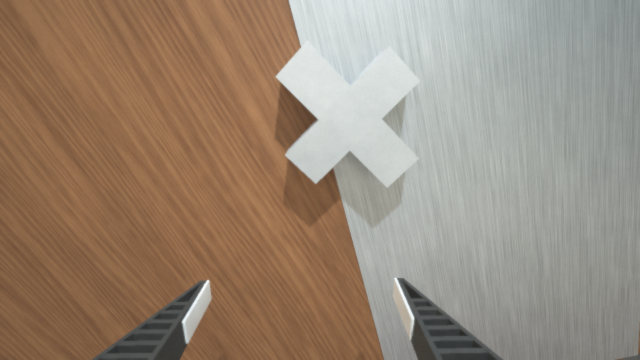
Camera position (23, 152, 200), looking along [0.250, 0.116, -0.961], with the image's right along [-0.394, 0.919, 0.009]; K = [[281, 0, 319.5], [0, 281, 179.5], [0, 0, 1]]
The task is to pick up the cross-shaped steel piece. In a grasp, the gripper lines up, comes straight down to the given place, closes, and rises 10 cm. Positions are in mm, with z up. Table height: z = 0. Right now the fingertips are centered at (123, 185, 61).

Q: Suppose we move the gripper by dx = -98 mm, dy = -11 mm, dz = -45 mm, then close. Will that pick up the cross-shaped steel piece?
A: Yes.

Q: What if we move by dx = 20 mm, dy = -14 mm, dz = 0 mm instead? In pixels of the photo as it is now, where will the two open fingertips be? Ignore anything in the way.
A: (177, 309) and (357, 306)

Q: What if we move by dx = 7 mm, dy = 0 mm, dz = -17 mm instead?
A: (216, 281) and (381, 279)

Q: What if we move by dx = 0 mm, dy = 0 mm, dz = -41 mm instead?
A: (231, 252) and (378, 250)

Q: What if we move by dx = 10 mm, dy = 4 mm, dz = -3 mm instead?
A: (214, 301) and (390, 299)

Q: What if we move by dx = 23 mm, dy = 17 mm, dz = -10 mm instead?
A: (232, 316) and (397, 314)

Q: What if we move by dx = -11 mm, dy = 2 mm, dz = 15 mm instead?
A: (209, 292) and (412, 289)
